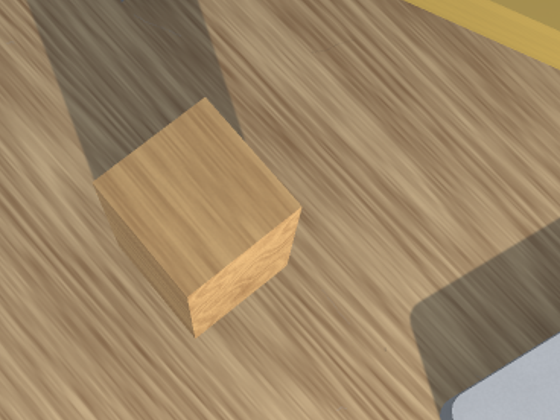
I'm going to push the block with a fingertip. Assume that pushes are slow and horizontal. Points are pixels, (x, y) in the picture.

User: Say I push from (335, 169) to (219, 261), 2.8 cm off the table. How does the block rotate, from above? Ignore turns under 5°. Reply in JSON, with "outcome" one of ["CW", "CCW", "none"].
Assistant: {"outcome": "CW"}

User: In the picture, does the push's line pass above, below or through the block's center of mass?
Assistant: Below it

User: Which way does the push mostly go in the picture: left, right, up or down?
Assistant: left
